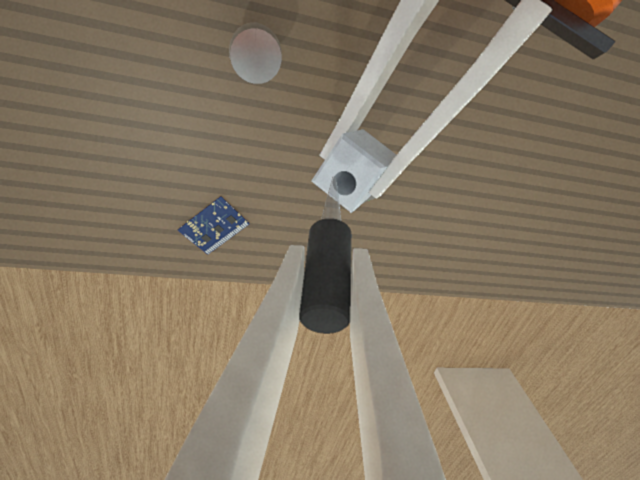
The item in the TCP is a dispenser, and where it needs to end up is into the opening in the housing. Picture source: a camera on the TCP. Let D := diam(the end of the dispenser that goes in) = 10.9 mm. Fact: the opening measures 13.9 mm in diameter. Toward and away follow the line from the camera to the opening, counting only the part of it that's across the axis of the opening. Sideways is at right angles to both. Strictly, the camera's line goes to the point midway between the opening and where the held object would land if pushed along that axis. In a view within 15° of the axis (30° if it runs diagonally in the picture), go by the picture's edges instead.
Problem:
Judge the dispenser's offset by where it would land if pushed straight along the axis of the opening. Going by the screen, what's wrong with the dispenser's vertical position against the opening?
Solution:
It's high
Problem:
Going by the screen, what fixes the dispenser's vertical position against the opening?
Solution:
Bring it lower
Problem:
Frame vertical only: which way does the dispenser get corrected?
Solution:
Toward the bottom
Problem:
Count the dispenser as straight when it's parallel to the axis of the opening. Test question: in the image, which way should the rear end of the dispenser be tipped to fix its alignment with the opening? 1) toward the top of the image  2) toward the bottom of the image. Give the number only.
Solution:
1
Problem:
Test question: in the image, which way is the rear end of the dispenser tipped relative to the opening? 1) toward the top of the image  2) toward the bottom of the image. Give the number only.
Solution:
2
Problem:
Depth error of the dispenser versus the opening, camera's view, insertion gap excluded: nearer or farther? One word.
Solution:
nearer
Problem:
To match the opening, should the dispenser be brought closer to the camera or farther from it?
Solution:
Farther
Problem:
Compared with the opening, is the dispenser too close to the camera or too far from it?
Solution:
Too close
